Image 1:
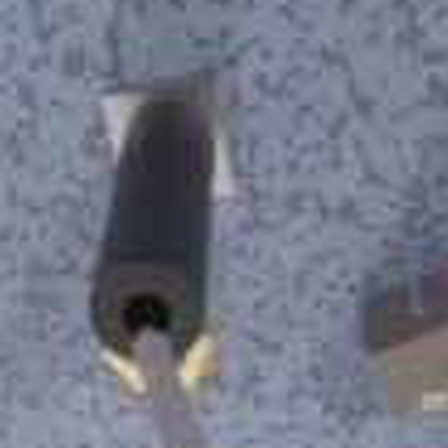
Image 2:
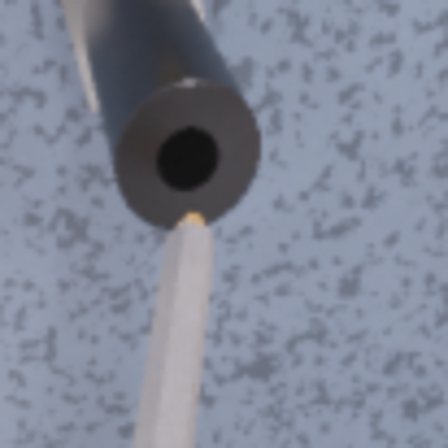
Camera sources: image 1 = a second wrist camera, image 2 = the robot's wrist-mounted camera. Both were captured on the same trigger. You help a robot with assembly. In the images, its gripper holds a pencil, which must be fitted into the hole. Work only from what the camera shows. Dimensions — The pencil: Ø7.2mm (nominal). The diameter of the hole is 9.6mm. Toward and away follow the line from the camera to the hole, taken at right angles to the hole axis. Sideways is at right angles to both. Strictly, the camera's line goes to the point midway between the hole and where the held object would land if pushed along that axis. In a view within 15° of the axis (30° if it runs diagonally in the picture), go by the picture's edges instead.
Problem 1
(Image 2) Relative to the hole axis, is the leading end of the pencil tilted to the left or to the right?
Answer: Right

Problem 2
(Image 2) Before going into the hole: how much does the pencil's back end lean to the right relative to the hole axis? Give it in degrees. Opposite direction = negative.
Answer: -13

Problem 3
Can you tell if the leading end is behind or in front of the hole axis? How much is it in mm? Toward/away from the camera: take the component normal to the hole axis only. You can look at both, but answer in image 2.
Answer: 3 mm behind

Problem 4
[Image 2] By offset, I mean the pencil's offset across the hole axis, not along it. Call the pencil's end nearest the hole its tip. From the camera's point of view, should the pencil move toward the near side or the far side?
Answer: Toward the near side.

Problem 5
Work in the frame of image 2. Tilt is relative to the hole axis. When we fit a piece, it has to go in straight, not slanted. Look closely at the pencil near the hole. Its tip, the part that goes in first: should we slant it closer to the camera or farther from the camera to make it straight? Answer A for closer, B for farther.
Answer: B
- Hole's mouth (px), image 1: (146, 315)
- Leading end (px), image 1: (145, 327)
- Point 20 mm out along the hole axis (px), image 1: (138, 374)
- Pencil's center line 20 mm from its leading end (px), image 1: (161, 379)
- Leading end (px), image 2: (194, 212)
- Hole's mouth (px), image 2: (187, 159)
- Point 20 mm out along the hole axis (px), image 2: (207, 211)
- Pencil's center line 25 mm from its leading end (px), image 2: (181, 308)
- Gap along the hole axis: 11 mm
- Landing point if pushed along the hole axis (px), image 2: (185, 185)
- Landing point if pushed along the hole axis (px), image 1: (149, 297)

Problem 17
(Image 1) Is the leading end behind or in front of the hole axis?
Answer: In front
